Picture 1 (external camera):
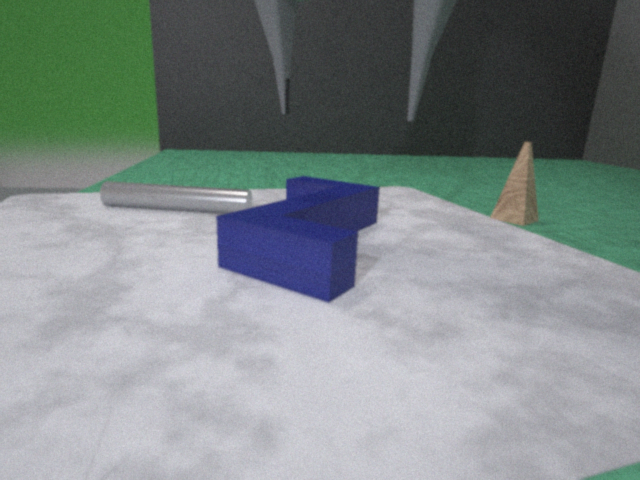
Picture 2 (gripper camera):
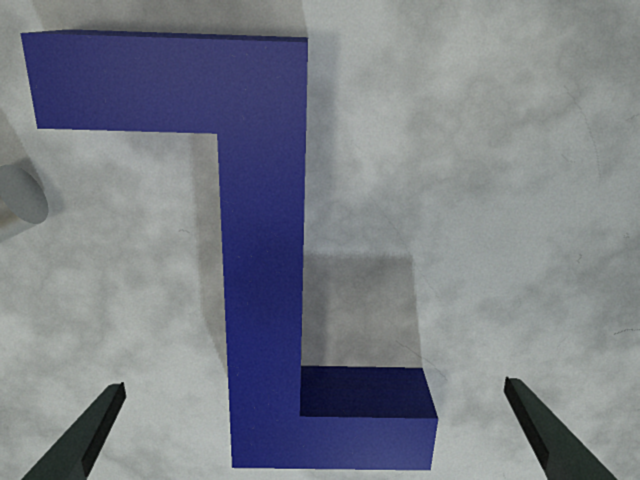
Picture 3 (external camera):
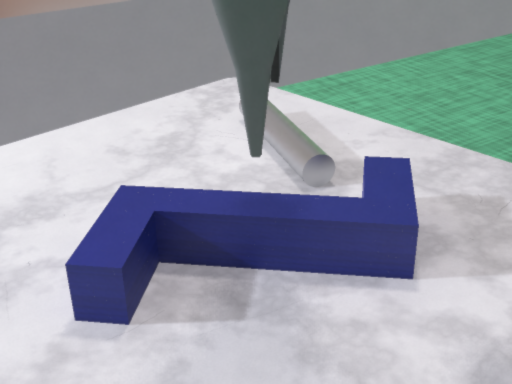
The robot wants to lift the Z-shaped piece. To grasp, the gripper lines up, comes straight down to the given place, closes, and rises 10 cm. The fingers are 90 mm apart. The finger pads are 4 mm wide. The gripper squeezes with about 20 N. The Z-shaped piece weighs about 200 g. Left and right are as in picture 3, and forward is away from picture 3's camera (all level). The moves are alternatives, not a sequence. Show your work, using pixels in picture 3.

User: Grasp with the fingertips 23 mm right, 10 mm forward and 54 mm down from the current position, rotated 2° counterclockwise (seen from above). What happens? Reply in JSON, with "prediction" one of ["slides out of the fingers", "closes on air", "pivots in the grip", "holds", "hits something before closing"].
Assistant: Open fingertips: (311, 254) and (312, 168)
Their height above the table: 34 mm
Way in: clear.
Between the pads: nothing. They close 2 mm short of it.
Answer: {"prediction": "closes on air"}

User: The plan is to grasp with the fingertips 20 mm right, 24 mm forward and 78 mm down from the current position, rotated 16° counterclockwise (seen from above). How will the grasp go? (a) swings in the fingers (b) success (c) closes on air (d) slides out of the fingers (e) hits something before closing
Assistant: Open fingertips: (286, 195) and (326, 279)
Their height above the table: 10 mm
Way in: clear.
The fingers overlap it by 22 mm from their tips.
Width at the pads: 28 mm
Once gripped, the pads press on it about 15° from head-on.
Weight: about 200 g
Center of mass: (260, 230), 25 mm horizontally from the middle of where it's gripped
The pads can hold that.
Answer: b

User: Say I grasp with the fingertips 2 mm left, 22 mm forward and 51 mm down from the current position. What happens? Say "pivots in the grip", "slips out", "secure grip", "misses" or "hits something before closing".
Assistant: Open fingertips: (253, 235) and (270, 155)
Their height above the table: 37 mm
Way in: clear.
Between the pads: nothing. They close 6 mm short of it.
Answer: misses

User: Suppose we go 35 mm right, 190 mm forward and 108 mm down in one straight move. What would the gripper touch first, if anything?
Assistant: Path of the gripper's tip: (266, 113) to (309, 156)
Height above the table: 88 mm to -19 mm
After 164 mm, a finger hits the steel rod at (302, 173).
Answer: The steel rod

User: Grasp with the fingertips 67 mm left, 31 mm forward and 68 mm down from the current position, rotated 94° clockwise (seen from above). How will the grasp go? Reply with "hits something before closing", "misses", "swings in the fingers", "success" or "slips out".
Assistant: Open fingertips: (66, 207) and (224, 219)
Their height above the table: 20 mm
Way in: a finger hits the Z-shaped piece at (224, 199).
Answer: hits something before closing

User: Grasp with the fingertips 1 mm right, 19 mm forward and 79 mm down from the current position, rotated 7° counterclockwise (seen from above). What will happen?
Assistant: Open fingertips: (266, 199) and (271, 288)
Their height above the table: 10 mm
Way in: clear.
The fingers overlap it by 22 mm from their tips.
Width at the pads: 26 mm
Once gripped, the pads press on it about 10° from head-on.
Weight: about 200 g
Center of mass: (260, 230), 4 mm horizontally from the middle of where it's gripped
The pads can hold that.
Answer: It's held firmly, and lifts cleanly.

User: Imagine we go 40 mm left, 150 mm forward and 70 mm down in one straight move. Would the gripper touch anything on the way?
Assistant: Path of the gripper's tip: (266, 113) to (208, 132)
Height above the table: 88 mm to 18 mm
Nothing is in the way.
Answer: No.

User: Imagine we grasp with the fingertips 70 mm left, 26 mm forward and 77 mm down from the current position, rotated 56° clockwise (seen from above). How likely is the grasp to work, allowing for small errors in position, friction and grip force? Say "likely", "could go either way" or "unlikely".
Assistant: Open fingertips: (56, 253) and (213, 212)
Their height above the table: 11 mm
Way in: clear.
The fingers overlap it by 21 mm from their tips.
They meet a corner or a slope.
That's too steep for friction to hold.
Answer: unlikely
